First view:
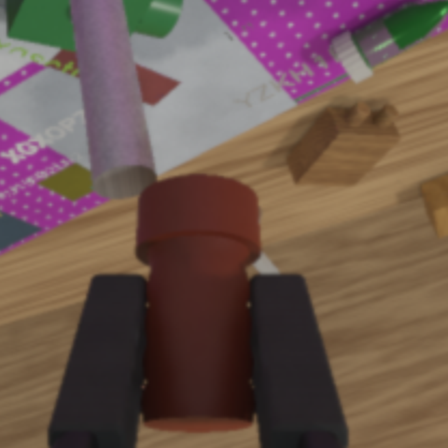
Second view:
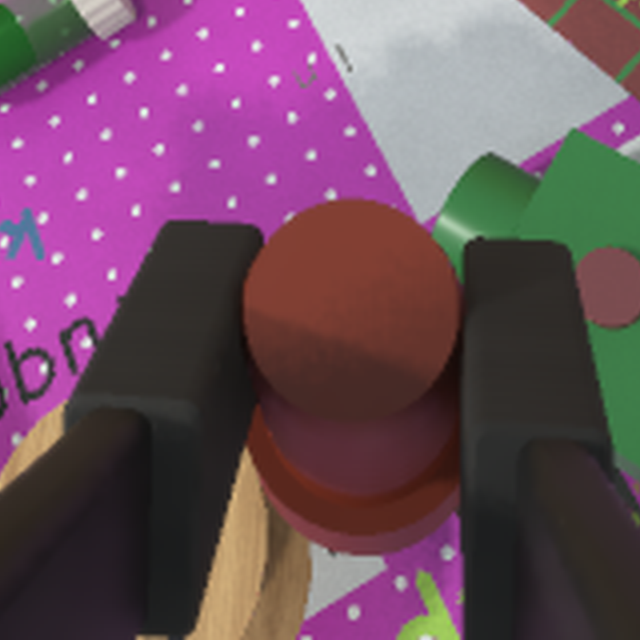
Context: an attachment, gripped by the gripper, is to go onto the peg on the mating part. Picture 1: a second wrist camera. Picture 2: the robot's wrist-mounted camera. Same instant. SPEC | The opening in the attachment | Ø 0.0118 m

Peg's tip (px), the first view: [125, 182]
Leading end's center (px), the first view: [198, 200]
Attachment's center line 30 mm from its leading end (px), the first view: [198, 394]
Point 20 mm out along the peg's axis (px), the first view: [143, 297]
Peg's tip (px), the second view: [503, 471]
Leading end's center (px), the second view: [364, 424]
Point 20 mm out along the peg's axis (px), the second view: [460, 429]
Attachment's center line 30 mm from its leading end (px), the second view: [352, 321]
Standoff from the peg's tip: 4 mm
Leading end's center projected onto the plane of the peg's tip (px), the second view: [376, 433]
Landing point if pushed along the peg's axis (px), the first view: [192, 178]
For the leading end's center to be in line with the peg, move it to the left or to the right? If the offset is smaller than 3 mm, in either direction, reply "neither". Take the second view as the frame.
Right
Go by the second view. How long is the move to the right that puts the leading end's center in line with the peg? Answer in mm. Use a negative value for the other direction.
11
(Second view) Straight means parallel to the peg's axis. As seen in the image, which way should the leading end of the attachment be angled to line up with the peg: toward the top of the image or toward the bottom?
top
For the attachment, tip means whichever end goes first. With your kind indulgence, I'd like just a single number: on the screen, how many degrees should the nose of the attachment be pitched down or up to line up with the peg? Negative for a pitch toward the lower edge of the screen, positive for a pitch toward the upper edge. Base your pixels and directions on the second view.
+3°
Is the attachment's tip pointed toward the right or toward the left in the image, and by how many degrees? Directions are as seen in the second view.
Toward the left, 12°
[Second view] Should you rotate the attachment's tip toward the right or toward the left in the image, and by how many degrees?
Toward the right, 12°
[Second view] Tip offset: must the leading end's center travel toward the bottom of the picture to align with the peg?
Yes
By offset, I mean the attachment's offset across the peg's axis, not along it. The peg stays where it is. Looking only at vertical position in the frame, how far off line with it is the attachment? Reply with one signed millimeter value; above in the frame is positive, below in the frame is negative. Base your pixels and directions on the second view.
+4 mm
